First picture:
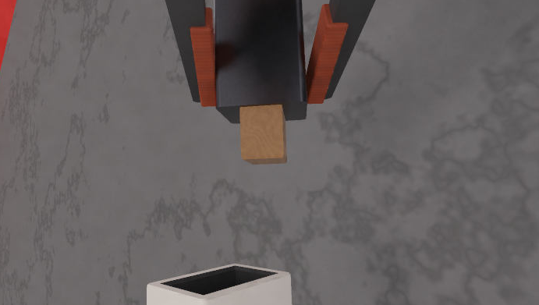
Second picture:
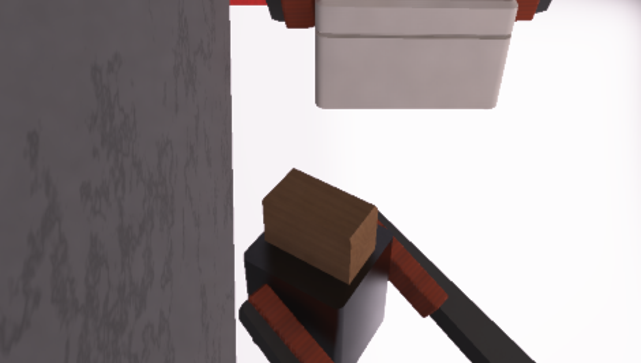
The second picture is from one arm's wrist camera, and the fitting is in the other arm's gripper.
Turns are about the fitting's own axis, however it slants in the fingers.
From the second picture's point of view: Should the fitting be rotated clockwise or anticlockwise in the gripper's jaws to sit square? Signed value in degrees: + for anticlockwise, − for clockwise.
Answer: -10
